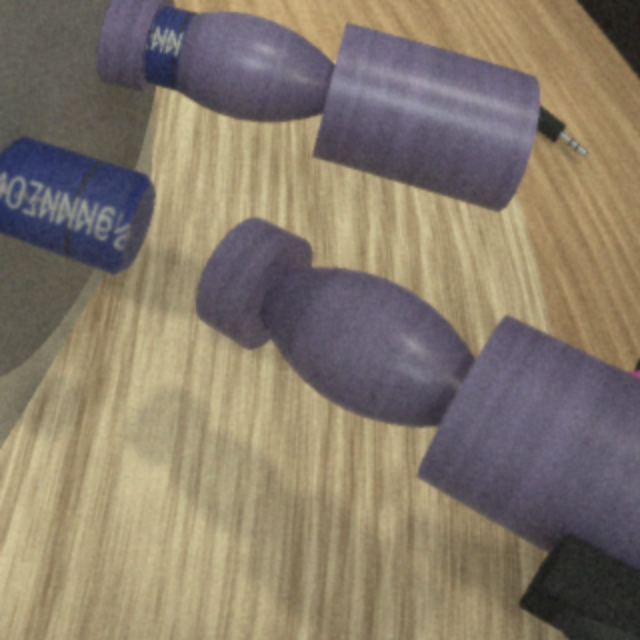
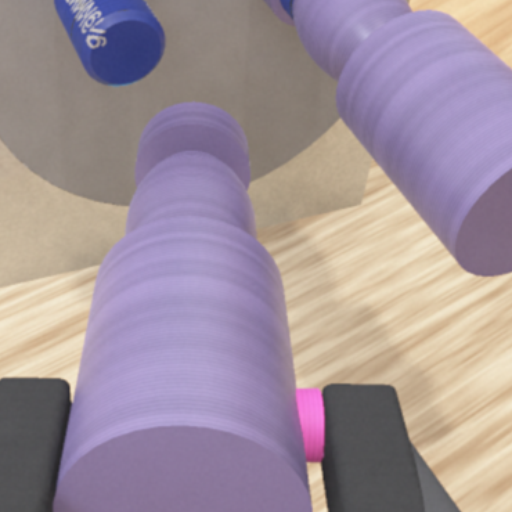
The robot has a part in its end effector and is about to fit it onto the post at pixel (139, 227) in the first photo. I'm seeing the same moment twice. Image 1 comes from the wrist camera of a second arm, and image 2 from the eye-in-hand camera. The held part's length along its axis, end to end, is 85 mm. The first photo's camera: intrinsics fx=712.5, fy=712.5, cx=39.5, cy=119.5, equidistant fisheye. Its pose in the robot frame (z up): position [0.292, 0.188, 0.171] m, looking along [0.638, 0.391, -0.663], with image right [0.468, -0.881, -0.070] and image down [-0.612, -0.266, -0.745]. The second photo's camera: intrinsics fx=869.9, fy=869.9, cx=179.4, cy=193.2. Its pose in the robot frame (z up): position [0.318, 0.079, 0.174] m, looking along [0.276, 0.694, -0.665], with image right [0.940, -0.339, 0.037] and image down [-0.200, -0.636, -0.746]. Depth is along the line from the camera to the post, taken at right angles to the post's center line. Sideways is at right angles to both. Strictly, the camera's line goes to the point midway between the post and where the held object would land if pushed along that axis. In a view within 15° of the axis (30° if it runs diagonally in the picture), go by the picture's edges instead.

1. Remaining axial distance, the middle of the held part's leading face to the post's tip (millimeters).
15.0 mm
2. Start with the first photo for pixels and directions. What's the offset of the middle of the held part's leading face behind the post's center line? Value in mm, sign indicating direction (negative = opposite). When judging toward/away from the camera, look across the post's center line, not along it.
16.6
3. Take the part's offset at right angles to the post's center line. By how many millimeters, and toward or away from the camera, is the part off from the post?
16.6 mm away from the camera.
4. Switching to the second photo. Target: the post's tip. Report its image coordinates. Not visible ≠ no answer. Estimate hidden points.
(126, 52)
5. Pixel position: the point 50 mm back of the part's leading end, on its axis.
(188, 314)
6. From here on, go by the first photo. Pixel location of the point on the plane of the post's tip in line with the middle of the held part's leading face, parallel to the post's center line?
(154, 244)
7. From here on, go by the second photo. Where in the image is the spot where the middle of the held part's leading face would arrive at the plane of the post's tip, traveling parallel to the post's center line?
(167, 107)
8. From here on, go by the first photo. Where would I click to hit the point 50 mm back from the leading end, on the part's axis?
(487, 409)
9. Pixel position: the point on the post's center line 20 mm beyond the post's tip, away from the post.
(260, 267)
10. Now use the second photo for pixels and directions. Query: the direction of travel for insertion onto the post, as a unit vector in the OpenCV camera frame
[-0.34, -0.64, 0.69]
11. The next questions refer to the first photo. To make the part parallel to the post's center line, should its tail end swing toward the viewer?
No
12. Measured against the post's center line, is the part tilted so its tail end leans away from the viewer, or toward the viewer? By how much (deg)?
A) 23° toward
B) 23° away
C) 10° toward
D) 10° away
A
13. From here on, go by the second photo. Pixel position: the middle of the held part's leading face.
(193, 151)
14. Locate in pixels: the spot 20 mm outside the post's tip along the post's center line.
(160, 113)
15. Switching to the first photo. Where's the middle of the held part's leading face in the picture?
(233, 271)
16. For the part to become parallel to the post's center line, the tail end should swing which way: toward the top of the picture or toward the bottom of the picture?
Up
